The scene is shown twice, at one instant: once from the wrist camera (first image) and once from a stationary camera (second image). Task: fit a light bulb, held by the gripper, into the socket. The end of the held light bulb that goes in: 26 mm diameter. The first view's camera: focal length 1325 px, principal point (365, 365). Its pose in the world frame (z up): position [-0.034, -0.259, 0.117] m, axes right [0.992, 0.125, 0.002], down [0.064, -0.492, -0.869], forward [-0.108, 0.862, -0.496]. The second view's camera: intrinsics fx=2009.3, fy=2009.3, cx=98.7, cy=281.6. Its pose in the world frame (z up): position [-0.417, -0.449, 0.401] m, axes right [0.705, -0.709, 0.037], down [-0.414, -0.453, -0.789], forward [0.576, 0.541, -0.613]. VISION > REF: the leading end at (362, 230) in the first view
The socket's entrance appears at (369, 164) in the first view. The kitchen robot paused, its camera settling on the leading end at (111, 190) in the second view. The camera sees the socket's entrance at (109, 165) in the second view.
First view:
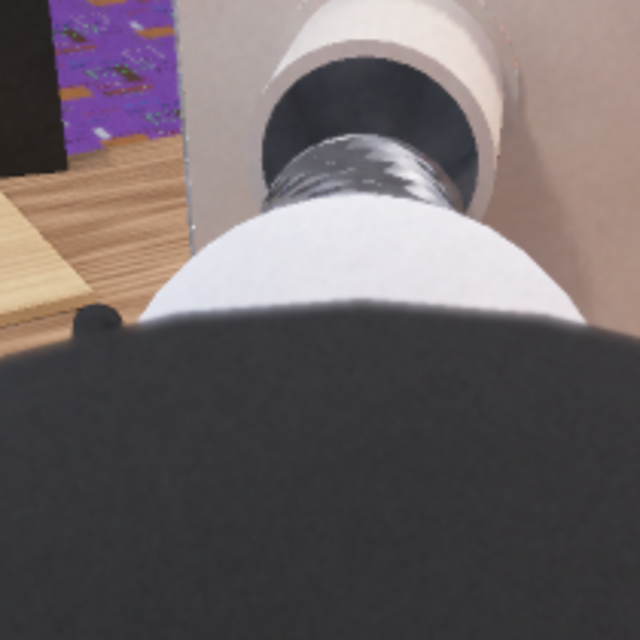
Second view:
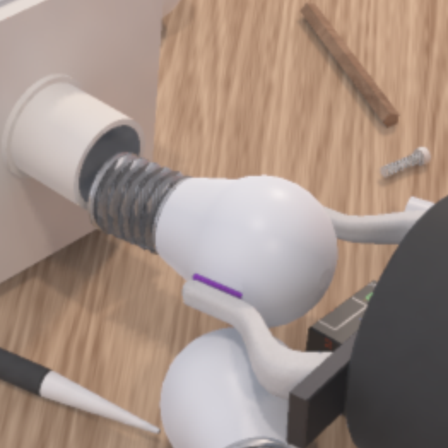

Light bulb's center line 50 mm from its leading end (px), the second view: (248, 247)
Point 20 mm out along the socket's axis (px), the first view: (346, 231)
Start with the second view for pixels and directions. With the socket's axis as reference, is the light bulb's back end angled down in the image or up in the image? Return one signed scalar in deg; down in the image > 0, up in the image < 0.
-7
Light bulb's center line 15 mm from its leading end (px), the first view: (362, 278)
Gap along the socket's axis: 1.8 mm
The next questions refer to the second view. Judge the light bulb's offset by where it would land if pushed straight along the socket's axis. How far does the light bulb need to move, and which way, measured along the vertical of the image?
6.2 mm toward the top
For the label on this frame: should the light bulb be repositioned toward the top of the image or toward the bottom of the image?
Top
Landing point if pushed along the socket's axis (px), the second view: (107, 187)
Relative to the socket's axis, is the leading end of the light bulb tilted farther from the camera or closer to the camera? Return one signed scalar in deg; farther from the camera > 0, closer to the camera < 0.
-3
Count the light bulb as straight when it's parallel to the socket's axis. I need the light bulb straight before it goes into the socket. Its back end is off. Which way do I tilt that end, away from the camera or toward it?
Toward the camera.
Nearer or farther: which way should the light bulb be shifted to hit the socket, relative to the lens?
Nearer
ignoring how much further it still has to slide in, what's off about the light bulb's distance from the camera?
it's too far
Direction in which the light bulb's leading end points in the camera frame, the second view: [-0.79, -0.35, 0.50]
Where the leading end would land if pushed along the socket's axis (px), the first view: (364, 224)
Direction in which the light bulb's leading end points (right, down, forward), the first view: [0.00, -0.45, 0.89]
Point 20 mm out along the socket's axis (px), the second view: (158, 193)
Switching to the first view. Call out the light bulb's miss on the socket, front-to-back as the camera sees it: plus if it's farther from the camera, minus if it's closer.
+7.8 mm
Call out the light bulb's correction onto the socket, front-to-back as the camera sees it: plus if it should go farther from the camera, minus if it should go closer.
-7.8 mm
